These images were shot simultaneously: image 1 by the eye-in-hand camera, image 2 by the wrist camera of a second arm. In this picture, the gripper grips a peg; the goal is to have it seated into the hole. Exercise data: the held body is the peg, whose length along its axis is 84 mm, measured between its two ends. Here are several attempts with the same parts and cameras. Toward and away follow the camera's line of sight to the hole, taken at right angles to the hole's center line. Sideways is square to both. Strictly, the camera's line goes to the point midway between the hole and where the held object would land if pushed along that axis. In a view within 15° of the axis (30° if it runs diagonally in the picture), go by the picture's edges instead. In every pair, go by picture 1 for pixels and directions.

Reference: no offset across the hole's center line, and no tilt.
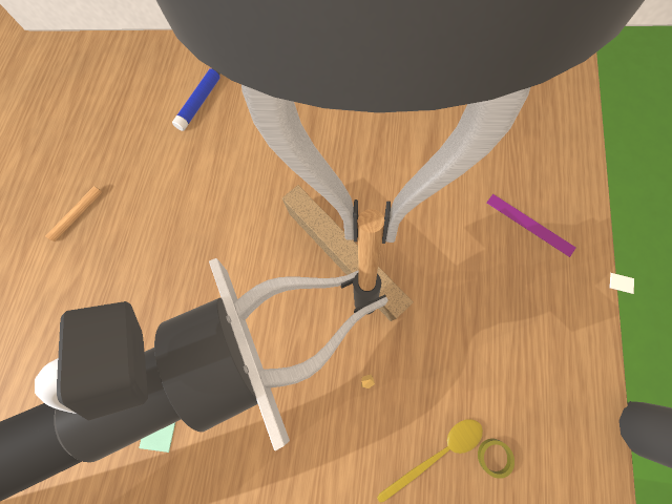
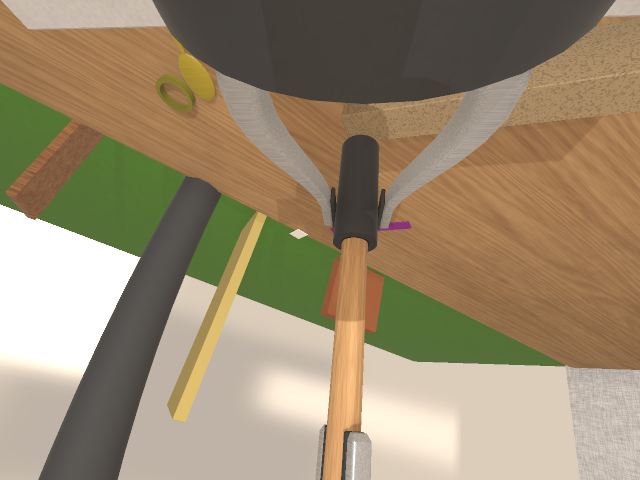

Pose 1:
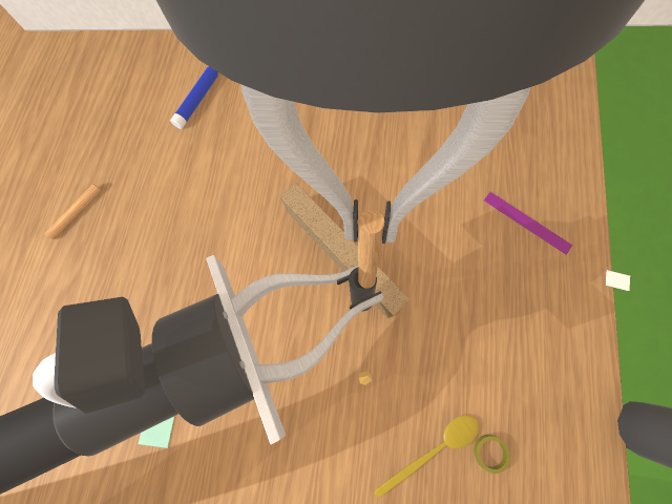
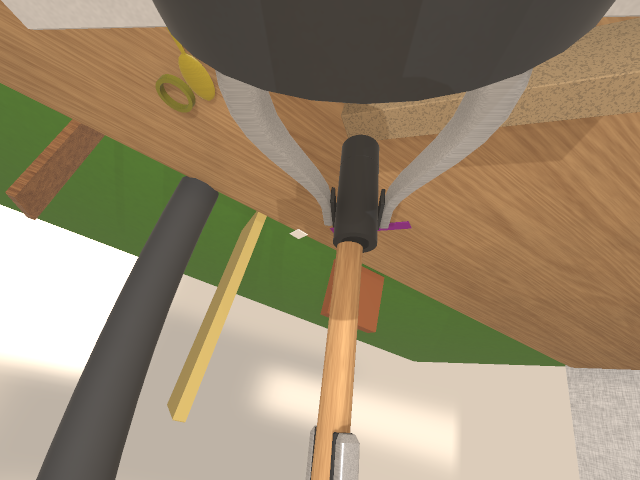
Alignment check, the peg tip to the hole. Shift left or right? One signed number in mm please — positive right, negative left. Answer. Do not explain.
-2.9

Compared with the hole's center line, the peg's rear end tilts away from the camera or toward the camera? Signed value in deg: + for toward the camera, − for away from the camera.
1

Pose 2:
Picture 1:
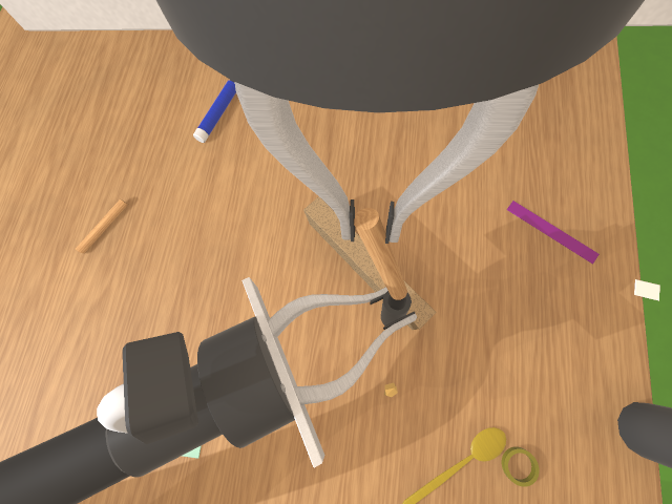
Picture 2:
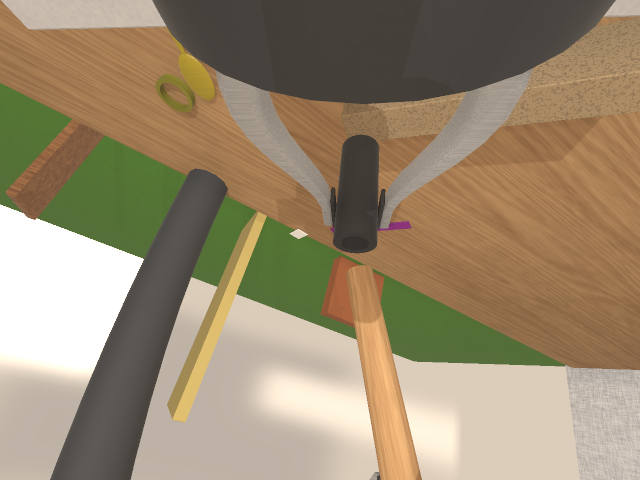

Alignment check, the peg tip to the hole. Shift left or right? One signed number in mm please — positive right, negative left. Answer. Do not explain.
1.0

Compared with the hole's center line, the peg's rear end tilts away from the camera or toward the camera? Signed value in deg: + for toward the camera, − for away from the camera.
-2

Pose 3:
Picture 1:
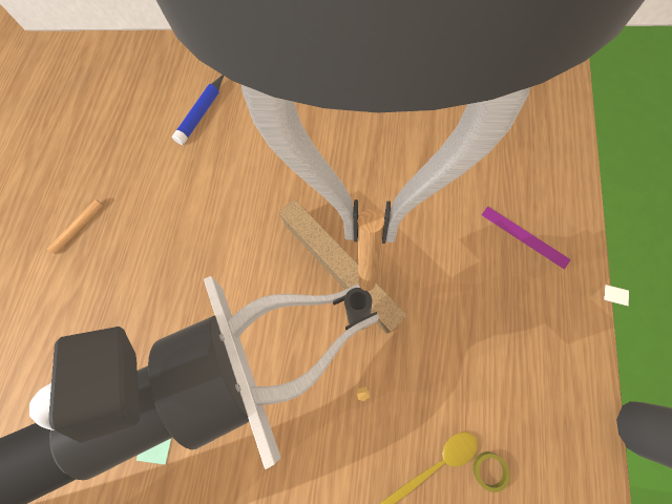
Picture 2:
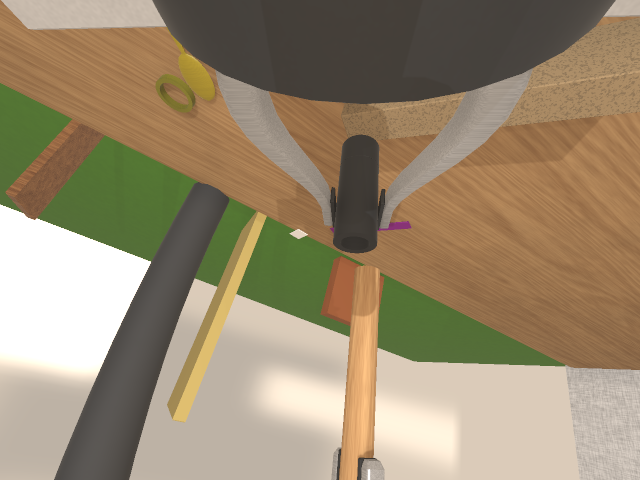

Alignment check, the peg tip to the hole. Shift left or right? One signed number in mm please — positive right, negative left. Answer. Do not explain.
-6.2

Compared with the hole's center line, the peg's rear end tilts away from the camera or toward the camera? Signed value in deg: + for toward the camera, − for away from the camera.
1

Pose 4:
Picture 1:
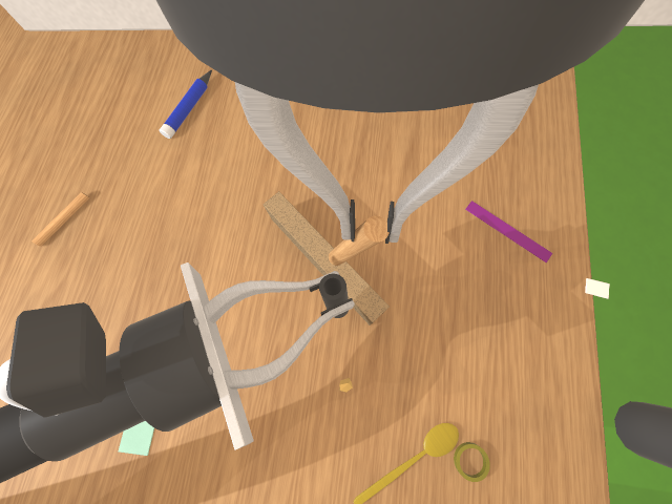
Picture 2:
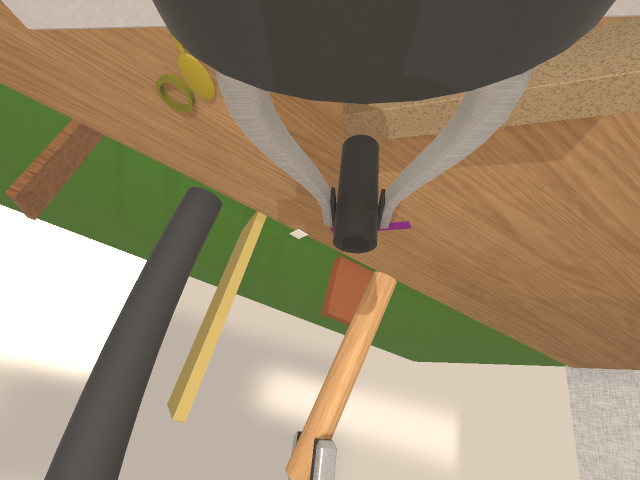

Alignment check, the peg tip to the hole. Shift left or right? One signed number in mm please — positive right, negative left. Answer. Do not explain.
-6.7

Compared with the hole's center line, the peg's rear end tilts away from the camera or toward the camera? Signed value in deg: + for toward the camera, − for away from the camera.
19
